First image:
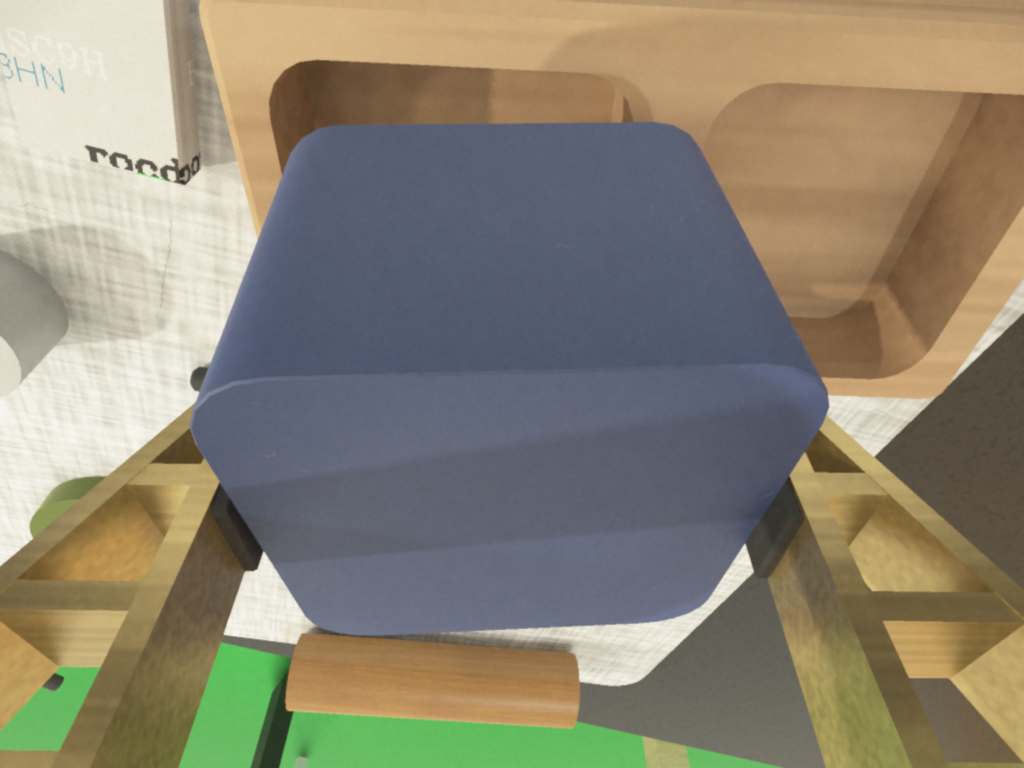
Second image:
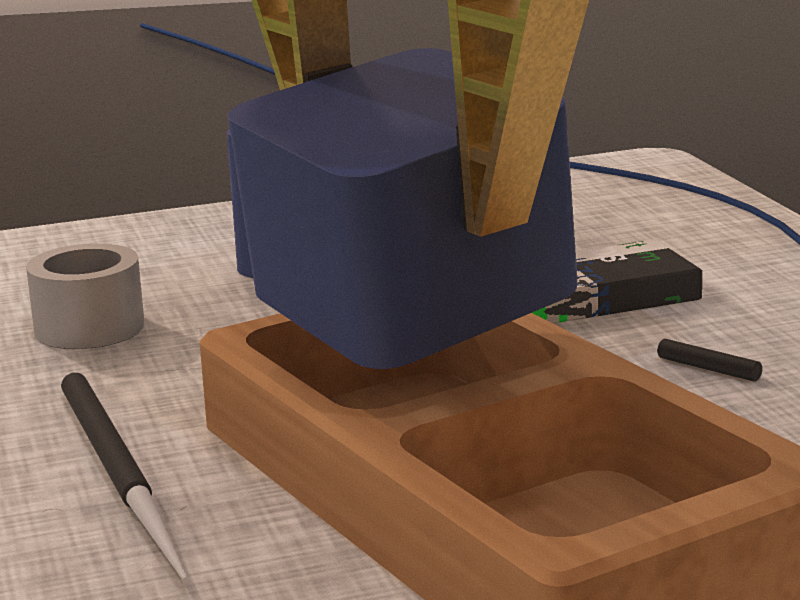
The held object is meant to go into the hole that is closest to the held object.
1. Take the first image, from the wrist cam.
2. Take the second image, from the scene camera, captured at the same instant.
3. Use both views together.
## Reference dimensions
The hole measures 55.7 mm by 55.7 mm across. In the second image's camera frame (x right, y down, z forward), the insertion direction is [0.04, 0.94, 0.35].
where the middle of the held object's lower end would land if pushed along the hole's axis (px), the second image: [416, 355]
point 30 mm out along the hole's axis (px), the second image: [394, 215]
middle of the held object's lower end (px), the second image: [413, 288]
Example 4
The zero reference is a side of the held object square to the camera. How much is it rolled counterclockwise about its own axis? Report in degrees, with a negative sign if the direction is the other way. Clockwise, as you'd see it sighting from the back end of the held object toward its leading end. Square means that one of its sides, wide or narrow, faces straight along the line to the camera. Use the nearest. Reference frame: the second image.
31
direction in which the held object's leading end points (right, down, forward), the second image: [0.10, 0.89, 0.45]
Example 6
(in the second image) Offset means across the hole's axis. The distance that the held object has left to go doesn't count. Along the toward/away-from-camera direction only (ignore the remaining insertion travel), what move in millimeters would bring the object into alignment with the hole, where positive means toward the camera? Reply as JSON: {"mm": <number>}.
{"mm": -7.3}
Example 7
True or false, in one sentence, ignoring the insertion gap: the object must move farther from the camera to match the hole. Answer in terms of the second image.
True, it must move farther from the camera.
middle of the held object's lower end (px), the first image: [498, 296]
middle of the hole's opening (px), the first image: [454, 241]
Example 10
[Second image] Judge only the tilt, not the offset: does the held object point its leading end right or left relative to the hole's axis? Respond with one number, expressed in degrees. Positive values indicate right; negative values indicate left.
4
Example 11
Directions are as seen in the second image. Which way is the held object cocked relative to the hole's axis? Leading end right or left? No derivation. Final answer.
right
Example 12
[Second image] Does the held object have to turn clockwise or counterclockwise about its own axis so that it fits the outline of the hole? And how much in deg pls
clockwise, 2°
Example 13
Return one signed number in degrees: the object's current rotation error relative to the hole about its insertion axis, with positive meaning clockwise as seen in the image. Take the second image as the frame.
-2
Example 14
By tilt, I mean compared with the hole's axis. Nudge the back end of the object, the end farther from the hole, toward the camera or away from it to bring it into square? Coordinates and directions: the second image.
Away from it
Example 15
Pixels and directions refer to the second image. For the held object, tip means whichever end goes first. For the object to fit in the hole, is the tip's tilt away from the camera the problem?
Yes
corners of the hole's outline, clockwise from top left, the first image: [256, 56], [643, 75], [591, 368], [321, 358]
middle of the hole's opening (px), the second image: [400, 344]
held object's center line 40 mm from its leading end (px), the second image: [394, 115]
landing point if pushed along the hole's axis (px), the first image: [500, 246]
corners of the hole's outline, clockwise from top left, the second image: [232, 334], [438, 283], [575, 353], [354, 416]
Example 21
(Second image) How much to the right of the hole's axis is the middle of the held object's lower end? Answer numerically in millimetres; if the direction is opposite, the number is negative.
3.5
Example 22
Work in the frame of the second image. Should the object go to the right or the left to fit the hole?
It should go to the left.
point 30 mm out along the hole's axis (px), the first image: [438, 346]
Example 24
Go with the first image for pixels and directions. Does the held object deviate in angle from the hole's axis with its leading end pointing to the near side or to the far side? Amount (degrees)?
near side, 6°
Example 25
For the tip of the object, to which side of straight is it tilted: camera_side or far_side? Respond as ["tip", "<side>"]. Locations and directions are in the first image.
["tip", "camera_side"]
